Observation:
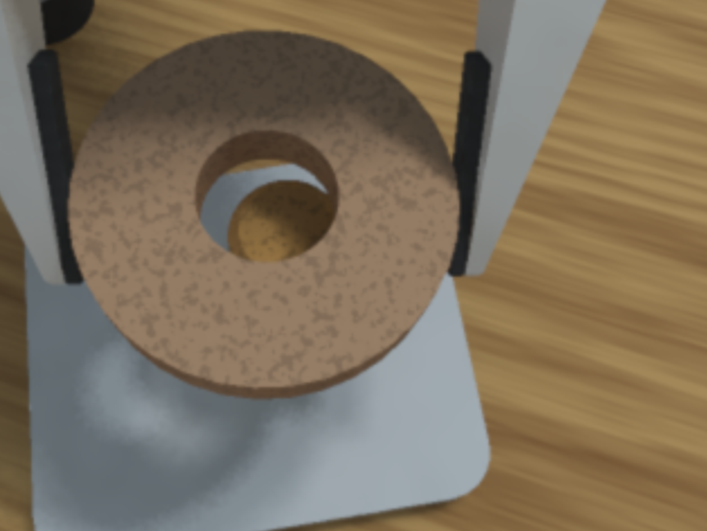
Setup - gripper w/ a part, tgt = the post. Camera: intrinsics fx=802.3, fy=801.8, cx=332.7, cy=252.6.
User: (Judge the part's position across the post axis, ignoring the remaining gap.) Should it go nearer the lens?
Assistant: No

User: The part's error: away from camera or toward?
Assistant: Toward the camera.

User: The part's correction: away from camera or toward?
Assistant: Away from the camera.

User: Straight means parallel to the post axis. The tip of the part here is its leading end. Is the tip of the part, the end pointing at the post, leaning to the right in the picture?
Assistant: No

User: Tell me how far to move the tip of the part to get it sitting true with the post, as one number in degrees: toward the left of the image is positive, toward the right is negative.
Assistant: -6°

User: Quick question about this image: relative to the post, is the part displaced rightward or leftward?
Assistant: It's displaced leftward.

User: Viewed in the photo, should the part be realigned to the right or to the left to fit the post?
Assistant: Right

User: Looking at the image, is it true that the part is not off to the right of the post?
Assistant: Yes
